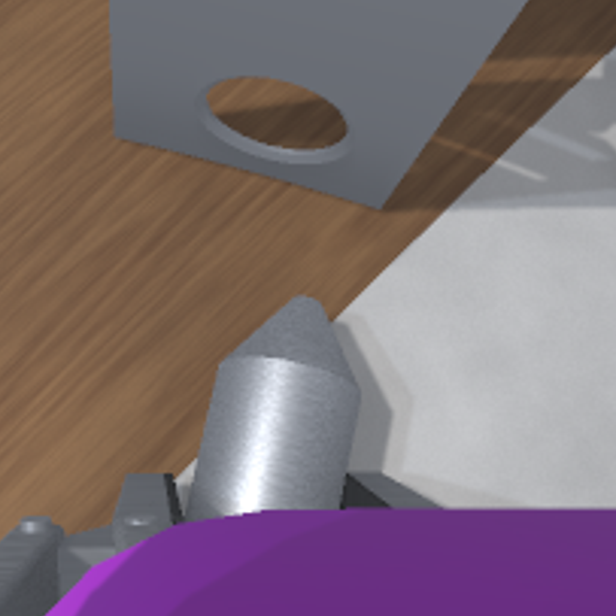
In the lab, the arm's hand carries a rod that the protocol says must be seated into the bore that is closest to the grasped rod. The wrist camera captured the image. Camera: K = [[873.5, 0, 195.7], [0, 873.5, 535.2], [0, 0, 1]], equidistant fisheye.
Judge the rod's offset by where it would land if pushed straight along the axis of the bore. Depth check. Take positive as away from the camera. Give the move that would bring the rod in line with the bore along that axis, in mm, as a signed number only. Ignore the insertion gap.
-12.7

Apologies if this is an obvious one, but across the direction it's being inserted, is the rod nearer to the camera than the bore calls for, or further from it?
further

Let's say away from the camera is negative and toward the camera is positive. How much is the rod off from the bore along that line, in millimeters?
-12.7 mm

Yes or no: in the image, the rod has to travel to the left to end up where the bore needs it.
Yes

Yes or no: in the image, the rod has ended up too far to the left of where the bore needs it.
No

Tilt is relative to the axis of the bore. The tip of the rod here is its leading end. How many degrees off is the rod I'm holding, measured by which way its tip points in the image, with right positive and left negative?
-2°
